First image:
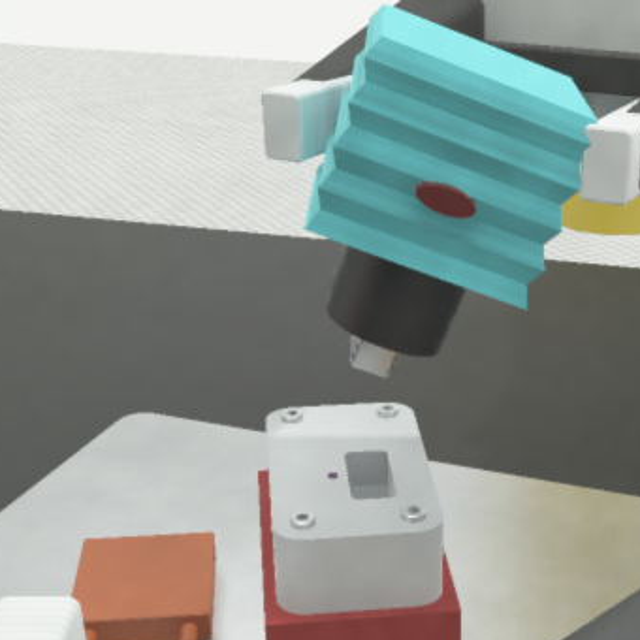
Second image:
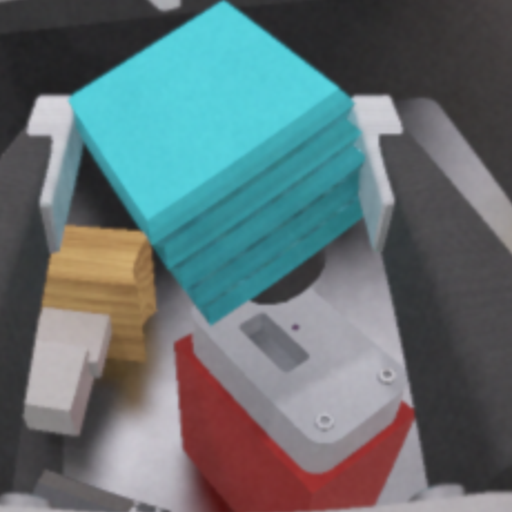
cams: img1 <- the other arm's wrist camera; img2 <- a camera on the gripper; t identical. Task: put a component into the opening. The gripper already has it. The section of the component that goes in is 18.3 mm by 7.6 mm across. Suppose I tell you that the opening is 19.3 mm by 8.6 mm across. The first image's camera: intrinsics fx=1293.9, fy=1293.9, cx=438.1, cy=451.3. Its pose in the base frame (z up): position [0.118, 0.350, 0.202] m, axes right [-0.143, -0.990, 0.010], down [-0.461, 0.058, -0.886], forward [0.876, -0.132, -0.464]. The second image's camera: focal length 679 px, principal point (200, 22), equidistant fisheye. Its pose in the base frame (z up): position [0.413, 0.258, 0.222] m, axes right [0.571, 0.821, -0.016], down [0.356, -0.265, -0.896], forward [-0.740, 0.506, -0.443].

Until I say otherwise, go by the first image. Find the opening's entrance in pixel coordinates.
(369, 474)

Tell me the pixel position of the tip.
(369, 353)

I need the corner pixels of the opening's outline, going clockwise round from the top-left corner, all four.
(343, 452), (386, 449), (397, 497), (351, 500)

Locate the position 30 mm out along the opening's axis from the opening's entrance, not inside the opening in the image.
(367, 329)

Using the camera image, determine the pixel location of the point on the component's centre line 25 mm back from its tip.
(418, 228)

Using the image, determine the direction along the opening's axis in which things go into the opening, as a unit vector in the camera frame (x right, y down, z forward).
[-0.01, 0.89, 0.46]

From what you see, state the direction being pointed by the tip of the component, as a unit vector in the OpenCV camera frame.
[-0.36, 0.84, 0.41]

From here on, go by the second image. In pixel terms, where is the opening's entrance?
(273, 341)

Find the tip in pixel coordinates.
(271, 262)

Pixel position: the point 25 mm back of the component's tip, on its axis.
(241, 200)

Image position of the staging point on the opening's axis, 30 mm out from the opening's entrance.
(281, 261)

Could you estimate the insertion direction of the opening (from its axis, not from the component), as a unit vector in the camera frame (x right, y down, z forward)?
[0.02, 0.90, 0.44]

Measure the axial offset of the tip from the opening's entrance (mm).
26.7

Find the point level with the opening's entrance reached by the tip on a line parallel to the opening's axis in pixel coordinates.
(265, 333)

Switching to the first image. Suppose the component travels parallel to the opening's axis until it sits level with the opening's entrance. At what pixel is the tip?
(371, 482)

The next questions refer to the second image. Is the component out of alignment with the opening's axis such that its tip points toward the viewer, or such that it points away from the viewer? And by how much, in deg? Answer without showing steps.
14° away

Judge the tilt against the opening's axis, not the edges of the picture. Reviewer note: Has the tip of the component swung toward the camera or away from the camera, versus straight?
The tip has swung 14° away from the camera.

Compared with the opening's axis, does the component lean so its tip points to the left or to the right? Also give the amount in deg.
16° right

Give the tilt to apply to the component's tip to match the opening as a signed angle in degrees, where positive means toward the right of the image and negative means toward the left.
-16°

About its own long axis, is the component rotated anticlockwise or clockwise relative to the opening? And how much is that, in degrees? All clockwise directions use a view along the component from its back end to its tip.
7° clockwise

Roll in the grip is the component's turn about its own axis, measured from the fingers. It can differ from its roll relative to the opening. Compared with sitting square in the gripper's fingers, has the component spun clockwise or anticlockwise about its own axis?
Anticlockwise

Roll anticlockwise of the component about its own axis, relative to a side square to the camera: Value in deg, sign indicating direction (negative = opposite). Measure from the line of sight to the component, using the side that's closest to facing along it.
12

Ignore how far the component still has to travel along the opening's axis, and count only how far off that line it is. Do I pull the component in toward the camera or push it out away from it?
Pull it in toward the camera, 2.4 mm.
